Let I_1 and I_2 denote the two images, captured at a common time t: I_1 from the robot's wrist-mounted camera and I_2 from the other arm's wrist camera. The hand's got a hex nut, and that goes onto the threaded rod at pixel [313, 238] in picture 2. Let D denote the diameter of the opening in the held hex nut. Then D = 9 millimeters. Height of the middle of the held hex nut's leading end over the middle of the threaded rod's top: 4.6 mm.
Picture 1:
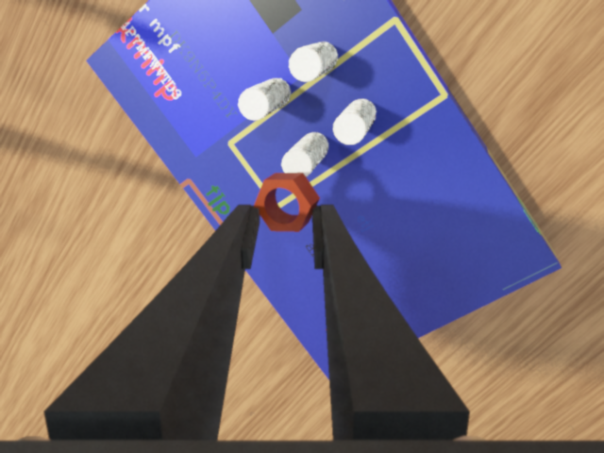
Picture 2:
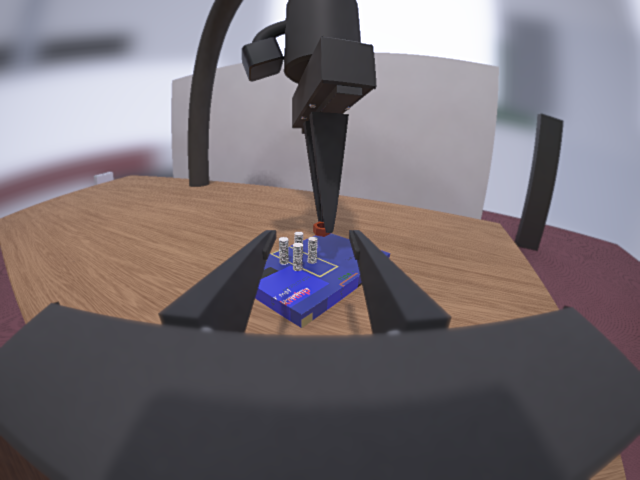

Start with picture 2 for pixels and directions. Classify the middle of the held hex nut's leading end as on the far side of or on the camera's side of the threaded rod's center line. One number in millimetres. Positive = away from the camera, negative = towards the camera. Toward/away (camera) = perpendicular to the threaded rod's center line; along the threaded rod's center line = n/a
1.8

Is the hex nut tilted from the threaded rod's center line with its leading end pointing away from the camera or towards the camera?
away

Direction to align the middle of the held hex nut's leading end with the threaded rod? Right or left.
left

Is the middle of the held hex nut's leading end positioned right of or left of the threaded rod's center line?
right
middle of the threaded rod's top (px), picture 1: (296, 165)
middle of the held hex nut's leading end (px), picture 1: (292, 197)
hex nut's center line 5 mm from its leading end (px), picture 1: (284, 203)
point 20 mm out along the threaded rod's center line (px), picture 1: (274, 188)
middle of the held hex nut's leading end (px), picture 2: (321, 232)
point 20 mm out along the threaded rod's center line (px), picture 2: (313, 215)
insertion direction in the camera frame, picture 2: [-0.05, 0.92, 0.39]
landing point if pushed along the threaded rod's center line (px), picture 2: (321, 238)
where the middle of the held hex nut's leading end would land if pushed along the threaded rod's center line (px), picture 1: (296, 192)
